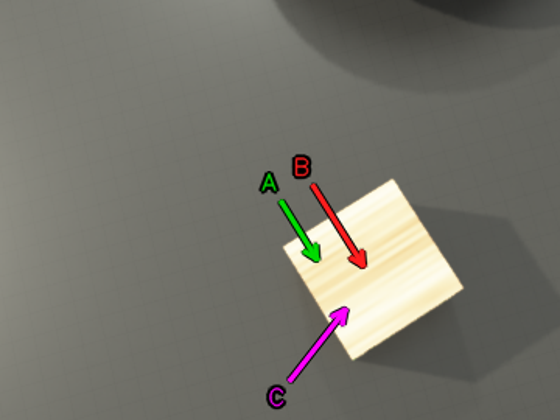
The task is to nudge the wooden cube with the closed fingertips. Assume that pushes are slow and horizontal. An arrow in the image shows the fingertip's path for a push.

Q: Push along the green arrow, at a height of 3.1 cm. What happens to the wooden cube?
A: It slides, and turns counterclockwise by about 15° (seen from above).
